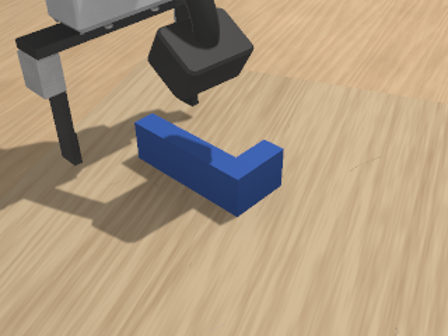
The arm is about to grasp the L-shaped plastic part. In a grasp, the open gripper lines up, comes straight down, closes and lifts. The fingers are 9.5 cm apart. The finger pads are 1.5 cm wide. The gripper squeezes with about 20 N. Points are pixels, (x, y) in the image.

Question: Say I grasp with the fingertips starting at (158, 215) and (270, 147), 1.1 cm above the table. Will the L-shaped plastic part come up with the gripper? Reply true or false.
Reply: true
